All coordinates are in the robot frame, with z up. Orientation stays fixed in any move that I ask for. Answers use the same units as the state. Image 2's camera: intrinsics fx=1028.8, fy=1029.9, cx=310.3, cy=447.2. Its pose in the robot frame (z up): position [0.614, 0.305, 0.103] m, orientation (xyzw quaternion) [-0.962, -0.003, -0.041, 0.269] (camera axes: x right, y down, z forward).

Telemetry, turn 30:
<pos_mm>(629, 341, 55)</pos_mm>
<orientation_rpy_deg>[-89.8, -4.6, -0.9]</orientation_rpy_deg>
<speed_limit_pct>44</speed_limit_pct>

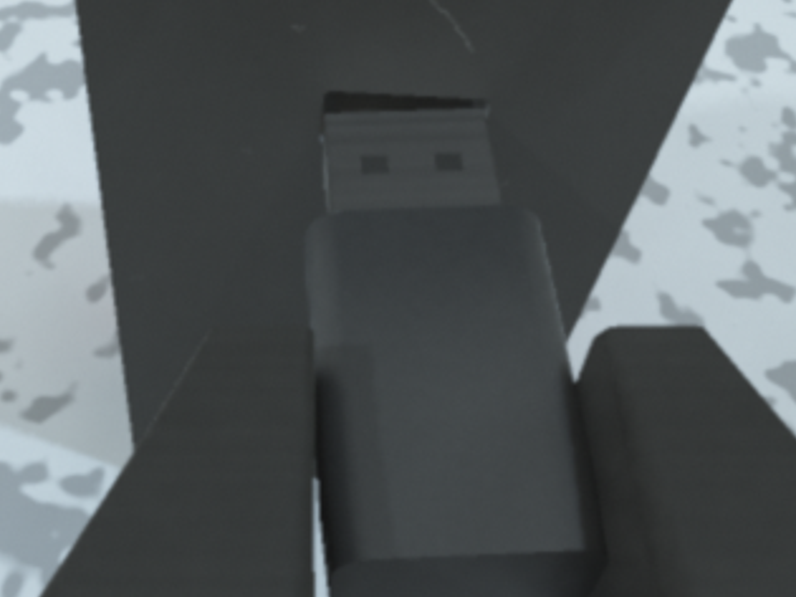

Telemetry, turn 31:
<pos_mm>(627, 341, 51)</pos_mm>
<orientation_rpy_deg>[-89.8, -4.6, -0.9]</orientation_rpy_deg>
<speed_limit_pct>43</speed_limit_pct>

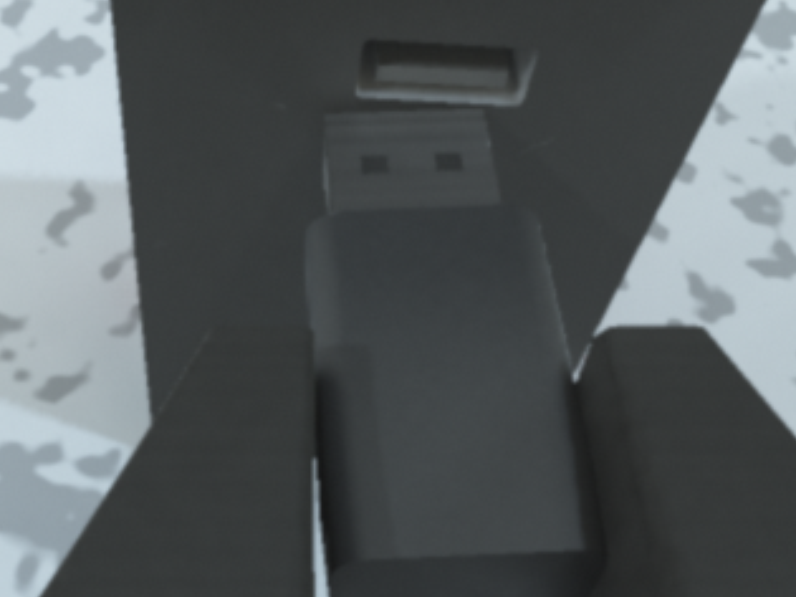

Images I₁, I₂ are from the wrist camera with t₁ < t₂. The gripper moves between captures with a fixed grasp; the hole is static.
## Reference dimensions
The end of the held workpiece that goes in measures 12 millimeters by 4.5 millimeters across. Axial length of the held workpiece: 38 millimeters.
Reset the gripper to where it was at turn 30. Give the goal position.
(629, 341, 55)

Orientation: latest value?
[-89.8, -4.6, -0.9]
